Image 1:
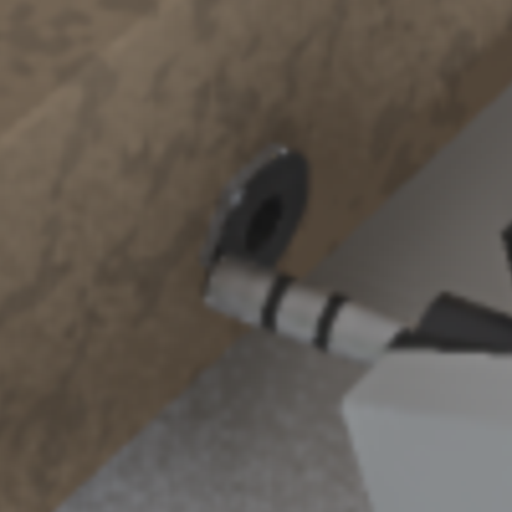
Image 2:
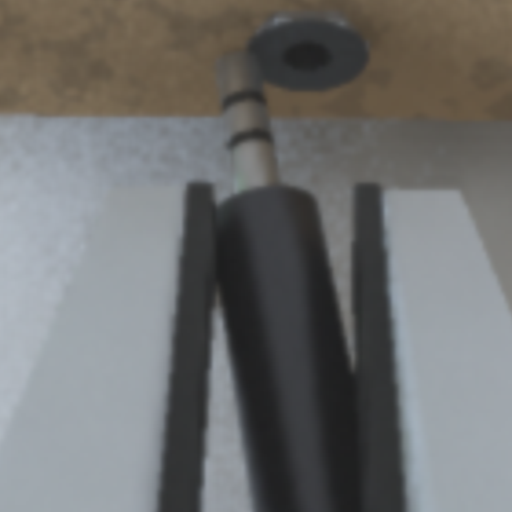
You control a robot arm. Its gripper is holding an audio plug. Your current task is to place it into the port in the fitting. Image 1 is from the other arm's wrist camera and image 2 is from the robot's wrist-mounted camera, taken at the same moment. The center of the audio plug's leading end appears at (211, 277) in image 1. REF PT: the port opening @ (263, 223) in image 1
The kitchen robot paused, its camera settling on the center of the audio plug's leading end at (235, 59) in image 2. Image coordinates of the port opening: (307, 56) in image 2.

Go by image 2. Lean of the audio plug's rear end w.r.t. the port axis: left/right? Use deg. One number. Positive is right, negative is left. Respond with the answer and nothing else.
10

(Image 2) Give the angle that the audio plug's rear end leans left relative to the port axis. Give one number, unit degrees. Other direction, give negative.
-10

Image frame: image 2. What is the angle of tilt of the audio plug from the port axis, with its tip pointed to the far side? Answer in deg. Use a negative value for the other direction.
0
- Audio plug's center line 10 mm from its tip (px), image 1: (361, 333)
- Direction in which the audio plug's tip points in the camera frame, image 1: [-0.88, -0.37, 0.31]
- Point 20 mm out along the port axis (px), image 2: (309, 292)
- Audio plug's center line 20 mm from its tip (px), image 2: (277, 291)
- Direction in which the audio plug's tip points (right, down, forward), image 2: [-0.15, -0.72, 0.68]
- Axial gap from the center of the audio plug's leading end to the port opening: 0.4 mm
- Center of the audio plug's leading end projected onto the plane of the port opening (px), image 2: (235, 55)
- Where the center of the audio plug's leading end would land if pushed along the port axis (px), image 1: (206, 274)

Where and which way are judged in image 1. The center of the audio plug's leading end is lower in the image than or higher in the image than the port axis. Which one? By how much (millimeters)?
Lower, 4.3 mm

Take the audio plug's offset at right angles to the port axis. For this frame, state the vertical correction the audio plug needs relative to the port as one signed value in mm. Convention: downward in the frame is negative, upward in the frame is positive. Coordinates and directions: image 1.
+4.3 mm
